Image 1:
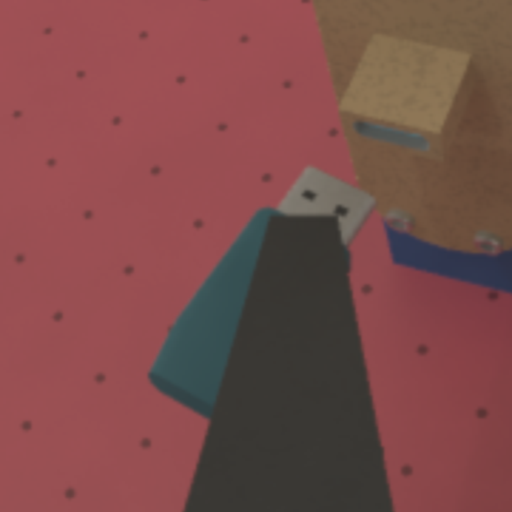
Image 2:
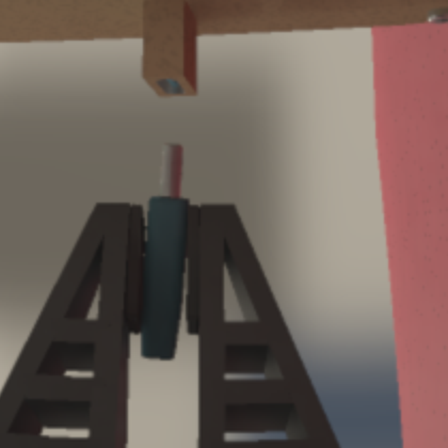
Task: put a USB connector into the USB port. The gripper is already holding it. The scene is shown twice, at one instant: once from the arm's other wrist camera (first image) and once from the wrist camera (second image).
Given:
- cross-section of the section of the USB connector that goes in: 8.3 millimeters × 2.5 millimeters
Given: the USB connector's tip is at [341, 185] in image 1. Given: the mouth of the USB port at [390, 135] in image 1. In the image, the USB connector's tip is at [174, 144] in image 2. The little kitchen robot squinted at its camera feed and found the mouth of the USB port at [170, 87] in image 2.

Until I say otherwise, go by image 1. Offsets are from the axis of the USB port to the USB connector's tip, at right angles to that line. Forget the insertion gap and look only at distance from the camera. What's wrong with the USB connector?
Too far from the camera.
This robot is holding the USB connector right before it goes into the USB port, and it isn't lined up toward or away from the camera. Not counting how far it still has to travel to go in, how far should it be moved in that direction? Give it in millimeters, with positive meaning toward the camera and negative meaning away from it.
+0.9 mm
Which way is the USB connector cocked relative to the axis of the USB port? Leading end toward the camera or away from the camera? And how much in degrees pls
away, 2.4°
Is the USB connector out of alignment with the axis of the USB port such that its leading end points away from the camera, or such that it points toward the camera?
away
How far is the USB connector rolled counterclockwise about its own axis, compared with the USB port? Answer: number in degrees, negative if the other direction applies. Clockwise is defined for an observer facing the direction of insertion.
-8.3
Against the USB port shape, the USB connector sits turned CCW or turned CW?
CW
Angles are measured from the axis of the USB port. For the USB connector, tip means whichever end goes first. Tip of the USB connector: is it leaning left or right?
Right.
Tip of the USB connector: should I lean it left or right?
Left.
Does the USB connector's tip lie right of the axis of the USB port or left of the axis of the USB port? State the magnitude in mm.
left, 2.5 mm
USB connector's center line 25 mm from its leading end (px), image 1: [206, 377]
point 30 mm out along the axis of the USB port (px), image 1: [277, 389]
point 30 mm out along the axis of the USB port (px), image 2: [169, 318]
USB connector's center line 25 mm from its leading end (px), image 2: [160, 332]
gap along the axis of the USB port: 7.2 mm
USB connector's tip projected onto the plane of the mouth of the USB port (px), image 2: [174, 91]
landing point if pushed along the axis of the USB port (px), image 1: [367, 129]
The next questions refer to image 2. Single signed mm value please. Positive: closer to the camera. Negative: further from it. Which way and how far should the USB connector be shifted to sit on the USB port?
2.6
